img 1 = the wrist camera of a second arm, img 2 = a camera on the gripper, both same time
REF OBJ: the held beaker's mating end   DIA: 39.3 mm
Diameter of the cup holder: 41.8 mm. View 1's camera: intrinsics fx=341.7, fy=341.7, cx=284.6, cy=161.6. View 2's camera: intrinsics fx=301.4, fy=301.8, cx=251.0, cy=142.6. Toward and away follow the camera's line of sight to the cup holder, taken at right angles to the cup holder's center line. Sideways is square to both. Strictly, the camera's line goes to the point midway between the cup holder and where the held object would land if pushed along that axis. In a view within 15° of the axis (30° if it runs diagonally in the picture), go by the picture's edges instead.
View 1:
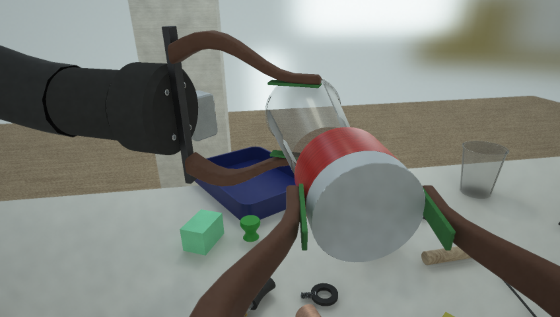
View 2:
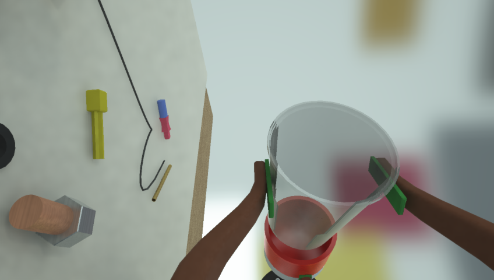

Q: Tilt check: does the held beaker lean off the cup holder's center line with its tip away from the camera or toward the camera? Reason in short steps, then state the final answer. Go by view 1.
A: Tip at [325, 158]
50 mm back along its center line: [307, 121]
If it were straight, that would be at [307, 128]
The difference has a component of 5.7 px toward the camera
At about 1.34 px/mm, that's 5.7 / 1.34 = 4.3 mm
Its back end leans asin(4.3 / 50) = 5° that way, so its tip points away from the camera
So: Away
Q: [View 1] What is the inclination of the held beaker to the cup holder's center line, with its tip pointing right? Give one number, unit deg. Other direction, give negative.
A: -3
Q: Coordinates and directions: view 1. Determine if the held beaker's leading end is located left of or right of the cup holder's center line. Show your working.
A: Tip at [325, 158], cup holder at [340, 171]
Gap along the axis ≈ 21.3 mm
Pushed straight in, it lands at [335, 176]
Its miss has a component of 6.9 px left
Scale that way ≈ 2.0 px/mm
Offset = 6.9 / 2.0 = 3.4 mm
So: Left
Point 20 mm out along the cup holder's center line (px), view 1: [330, 155]
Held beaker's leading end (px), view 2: [300, 217]
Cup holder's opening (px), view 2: [300, 227]
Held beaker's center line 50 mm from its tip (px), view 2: [322, 169]
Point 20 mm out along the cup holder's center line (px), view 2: [303, 213]
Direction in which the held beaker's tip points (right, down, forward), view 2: [-0.08, 0.63, 0.77]
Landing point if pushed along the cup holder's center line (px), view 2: [297, 231]
